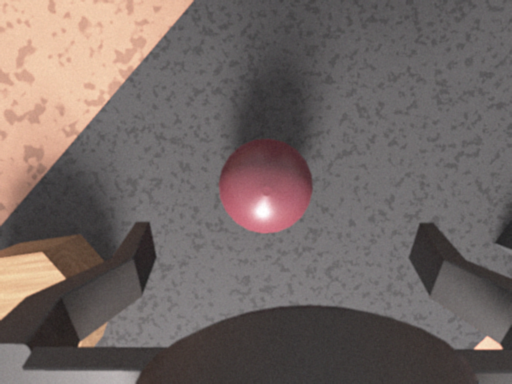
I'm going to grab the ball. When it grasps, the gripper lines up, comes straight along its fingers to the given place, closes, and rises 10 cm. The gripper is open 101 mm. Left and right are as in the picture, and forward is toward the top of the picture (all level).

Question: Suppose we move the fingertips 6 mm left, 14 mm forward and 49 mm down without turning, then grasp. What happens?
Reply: It's held firmly, and lifts cleanly.

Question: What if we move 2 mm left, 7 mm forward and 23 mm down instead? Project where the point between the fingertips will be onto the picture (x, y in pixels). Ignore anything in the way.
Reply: (276, 212)

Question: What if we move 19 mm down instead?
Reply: (280, 229)

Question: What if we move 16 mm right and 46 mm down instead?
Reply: (306, 217)

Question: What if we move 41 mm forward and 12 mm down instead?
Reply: (282, 136)
